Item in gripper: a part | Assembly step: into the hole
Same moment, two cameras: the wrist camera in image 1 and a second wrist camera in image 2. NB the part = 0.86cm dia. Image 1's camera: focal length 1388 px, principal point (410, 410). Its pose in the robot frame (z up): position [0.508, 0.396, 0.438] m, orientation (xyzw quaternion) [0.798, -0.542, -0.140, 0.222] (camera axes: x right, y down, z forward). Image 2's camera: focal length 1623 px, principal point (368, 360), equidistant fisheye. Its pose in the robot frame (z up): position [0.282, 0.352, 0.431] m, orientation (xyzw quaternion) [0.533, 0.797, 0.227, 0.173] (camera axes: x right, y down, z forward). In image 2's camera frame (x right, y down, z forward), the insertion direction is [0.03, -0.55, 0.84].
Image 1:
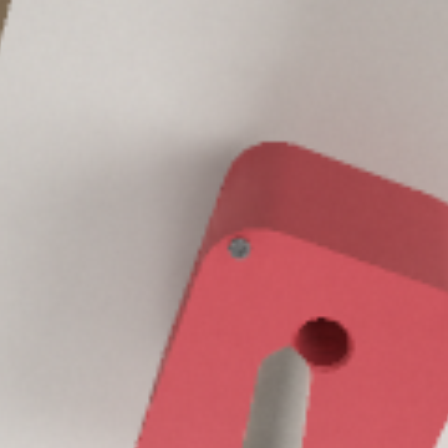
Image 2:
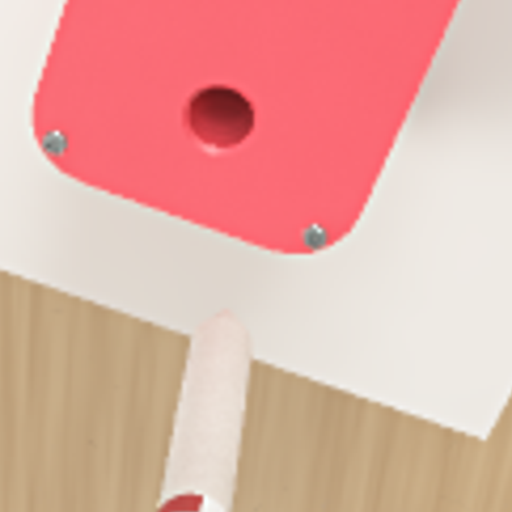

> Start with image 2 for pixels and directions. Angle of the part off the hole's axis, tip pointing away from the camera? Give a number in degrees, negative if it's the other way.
2
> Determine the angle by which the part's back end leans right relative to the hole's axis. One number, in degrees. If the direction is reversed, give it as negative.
1
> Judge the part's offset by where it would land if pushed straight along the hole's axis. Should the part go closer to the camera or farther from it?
Closer
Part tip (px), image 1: (288, 351)
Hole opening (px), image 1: (322, 344)
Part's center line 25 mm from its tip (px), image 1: (274, 434)
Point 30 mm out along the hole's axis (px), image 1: (315, 426)
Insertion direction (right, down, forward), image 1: [-0.02, -0.51, 0.86]
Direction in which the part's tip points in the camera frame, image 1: [0.01, -0.53, 0.85]
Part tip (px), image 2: (226, 316)
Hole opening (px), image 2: (220, 120)
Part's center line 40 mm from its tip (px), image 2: (199, 482)
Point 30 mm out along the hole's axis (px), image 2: (195, 210)
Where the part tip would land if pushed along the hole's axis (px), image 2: (248, 209)
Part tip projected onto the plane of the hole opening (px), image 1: (298, 269)
